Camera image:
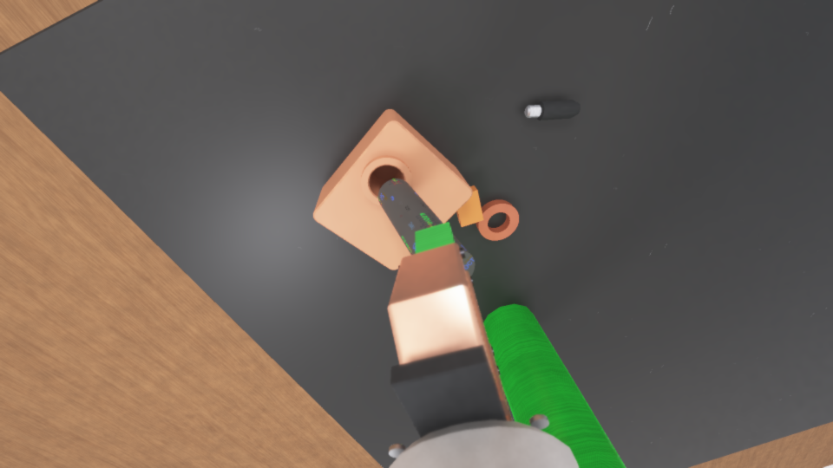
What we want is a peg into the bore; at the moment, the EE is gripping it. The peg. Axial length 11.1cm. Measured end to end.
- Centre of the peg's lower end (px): [395, 195]
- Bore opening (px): [387, 183]
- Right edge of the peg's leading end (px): [411, 191]
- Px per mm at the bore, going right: 1.2
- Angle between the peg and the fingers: 19°
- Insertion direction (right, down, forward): [-0.12, -0.49, 0.86]
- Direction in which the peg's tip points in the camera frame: [-0.35, -0.50, 0.79]
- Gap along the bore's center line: 6.2 mm
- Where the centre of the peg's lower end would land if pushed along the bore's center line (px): [394, 192]
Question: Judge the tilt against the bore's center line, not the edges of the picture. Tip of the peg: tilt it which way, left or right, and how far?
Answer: 13° to the right
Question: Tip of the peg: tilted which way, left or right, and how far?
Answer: 13° to the left
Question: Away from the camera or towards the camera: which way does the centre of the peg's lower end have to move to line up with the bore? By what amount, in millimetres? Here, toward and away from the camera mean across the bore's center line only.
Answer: 9.5 mm towards
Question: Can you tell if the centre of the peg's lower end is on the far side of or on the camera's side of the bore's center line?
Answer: Far side
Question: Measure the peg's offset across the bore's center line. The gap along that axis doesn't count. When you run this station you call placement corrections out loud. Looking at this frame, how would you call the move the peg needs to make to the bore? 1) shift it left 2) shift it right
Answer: 1
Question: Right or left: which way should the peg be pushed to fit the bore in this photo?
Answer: It should be pushed to the left.
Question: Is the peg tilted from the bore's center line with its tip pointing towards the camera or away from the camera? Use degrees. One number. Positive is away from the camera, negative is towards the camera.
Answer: -3
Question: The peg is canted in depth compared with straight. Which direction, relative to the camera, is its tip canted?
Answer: Toward the camera
